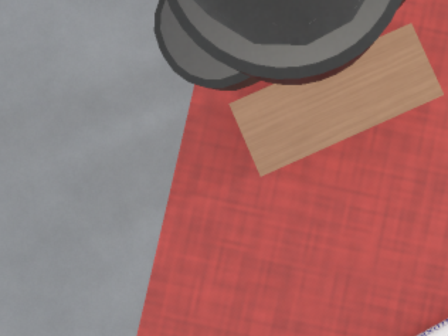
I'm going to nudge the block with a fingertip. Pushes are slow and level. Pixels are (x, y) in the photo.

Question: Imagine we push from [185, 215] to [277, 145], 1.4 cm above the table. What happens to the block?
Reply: It slides along with almost no turn.
